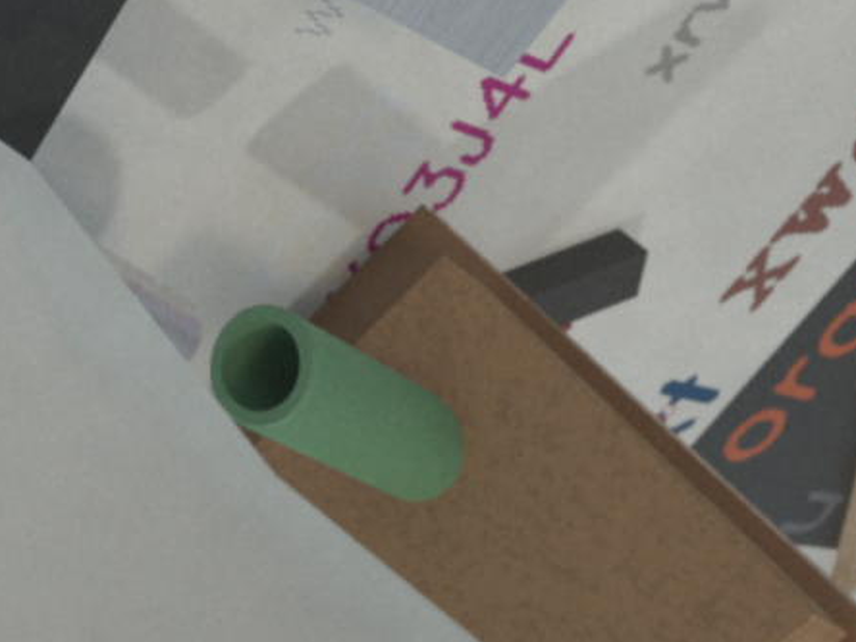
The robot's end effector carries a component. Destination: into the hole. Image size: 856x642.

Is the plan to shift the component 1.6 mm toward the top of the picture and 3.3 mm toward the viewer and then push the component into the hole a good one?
Not yet. Tilt the component's back end 2° toward the bottom of the picture, pivoting on its leading end. Then make that move, and slide it straight in.
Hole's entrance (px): [259, 364]
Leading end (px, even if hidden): [172, 335]
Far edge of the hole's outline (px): [224, 346]
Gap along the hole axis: 12.2 mm
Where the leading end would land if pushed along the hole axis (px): [233, 365]
